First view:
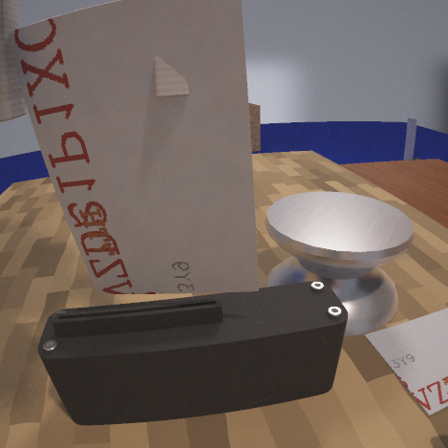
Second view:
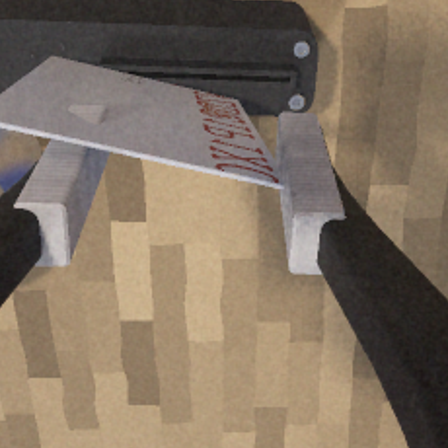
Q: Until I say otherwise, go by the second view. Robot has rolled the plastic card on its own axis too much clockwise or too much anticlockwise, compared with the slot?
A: clockwise

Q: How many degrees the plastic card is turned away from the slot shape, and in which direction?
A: 13° clockwise

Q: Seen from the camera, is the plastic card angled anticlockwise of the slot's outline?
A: No

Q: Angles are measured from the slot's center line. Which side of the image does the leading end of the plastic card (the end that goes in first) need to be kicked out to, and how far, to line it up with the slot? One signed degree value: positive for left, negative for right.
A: -3°

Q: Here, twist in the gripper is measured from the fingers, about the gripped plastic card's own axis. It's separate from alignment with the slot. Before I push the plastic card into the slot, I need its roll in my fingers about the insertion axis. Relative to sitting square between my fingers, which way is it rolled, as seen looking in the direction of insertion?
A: Clockwise

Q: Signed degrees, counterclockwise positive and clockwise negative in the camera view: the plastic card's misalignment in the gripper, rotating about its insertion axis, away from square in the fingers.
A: -12°

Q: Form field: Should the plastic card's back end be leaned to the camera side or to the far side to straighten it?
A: The back end should be leaned 12° to the far side.

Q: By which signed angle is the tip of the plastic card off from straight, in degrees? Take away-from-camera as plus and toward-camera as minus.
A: +12°

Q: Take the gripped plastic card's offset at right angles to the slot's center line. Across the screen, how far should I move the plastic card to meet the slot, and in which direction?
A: 14.1 mm to the right

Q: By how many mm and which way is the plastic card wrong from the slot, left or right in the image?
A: 14.1 mm left

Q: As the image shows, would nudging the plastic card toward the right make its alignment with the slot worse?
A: No
